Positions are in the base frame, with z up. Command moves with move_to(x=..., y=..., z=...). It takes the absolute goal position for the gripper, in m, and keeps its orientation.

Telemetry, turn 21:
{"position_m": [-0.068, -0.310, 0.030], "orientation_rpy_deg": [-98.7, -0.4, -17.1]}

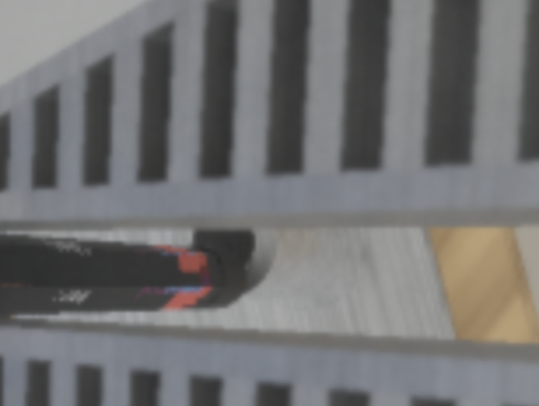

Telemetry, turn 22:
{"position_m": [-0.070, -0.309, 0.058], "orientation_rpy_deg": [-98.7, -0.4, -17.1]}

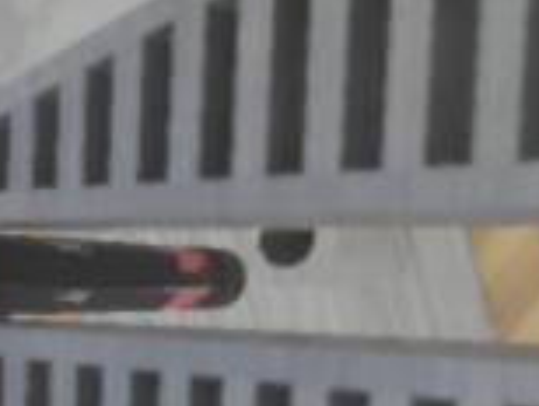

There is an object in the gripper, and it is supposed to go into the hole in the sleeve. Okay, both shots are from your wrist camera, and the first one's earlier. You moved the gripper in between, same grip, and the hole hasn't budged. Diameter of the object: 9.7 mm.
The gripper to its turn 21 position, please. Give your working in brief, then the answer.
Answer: Now at [-0.070, -0.309, 0.058]
Move by [0.002, -0.001, -0.028]
x: -0.070 + 0.002 = -0.068
y: -0.309 - 0.001 = -0.310
z: 0.058 - 0.028 = 0.030
Answer: move_to(x=-0.068, y=-0.310, z=0.030)
